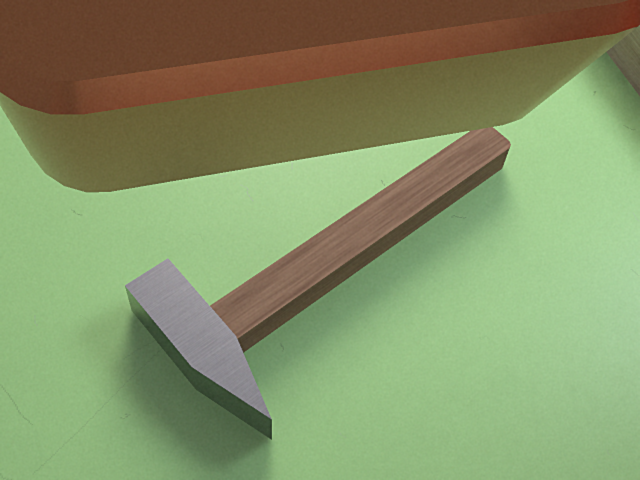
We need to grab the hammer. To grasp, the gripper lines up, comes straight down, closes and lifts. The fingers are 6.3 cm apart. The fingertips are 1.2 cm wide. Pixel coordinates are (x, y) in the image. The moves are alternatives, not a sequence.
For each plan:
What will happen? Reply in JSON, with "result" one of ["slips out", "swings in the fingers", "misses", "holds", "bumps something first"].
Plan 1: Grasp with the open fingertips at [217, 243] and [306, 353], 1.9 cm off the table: {"result": "misses"}
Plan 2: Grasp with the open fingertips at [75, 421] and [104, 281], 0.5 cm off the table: {"result": "misses"}
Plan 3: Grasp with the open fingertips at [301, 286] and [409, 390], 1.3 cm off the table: {"result": "bumps something first"}
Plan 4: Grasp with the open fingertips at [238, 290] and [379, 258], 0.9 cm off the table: {"result": "bumps something first"}
